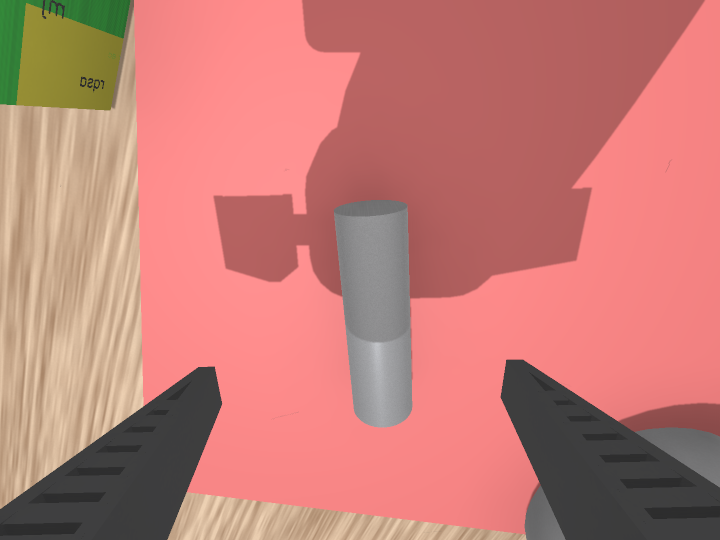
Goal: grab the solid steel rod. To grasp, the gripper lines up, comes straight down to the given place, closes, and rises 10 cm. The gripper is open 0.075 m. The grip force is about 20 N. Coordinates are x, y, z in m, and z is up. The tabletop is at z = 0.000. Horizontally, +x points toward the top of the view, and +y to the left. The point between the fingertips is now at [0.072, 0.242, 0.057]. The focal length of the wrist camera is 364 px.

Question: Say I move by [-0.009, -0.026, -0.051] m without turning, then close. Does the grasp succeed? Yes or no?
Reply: Yes

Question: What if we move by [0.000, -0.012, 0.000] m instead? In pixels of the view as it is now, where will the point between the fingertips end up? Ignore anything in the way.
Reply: [405, 381]
